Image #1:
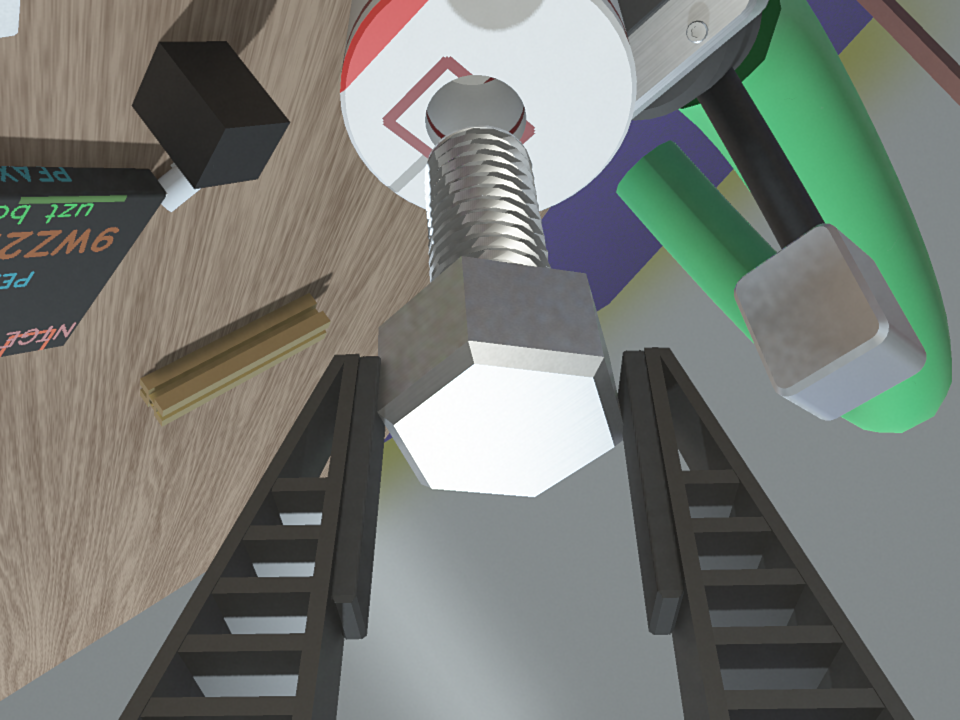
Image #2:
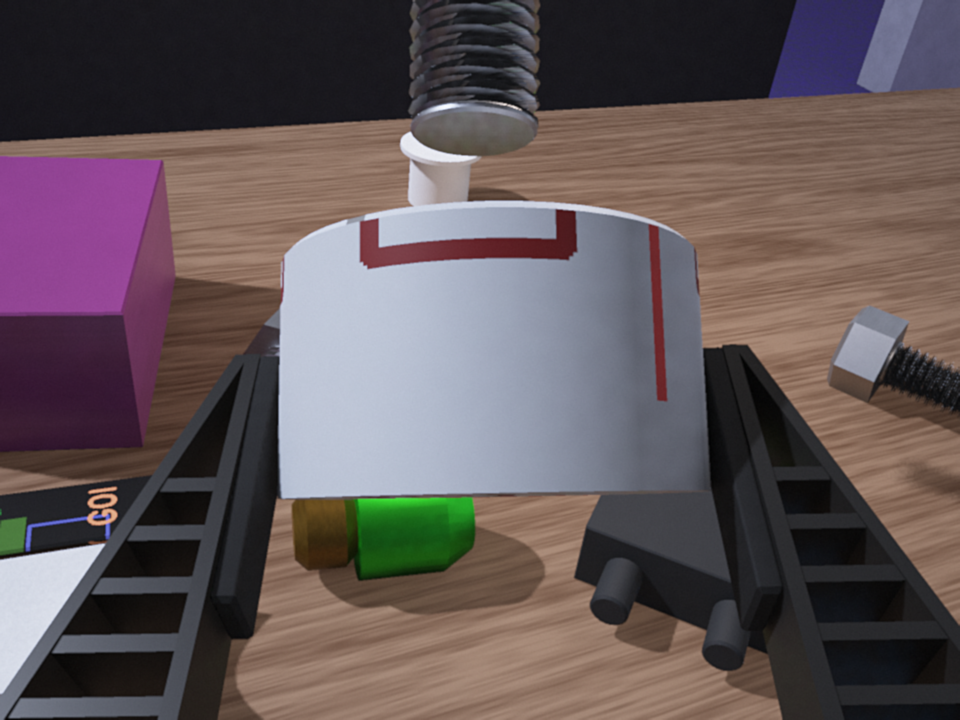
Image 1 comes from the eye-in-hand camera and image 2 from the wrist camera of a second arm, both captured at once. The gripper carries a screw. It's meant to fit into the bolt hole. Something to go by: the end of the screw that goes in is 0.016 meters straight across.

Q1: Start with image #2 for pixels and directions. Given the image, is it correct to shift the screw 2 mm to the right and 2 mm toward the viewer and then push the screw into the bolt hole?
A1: No. That move goes the wrong way. Move the screw 2 mm to the left and 2 mm toward the viewer. Then slide it straight in.
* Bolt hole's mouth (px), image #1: [475, 120]
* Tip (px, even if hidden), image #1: [478, 168]
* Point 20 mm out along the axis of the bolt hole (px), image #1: [479, 197]
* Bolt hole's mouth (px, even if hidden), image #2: [460, 265]
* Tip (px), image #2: [474, 135]
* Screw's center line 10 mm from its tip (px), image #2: [474, 56]
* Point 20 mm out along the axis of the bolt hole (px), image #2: [458, 102]
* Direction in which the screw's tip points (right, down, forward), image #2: [-0.01, 0.99, -0.13]
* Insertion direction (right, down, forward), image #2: [0.02, 0.99, -0.16]
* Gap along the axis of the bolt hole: 17 mm
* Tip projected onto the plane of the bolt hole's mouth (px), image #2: [476, 268]
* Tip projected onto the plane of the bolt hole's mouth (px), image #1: [475, 106]
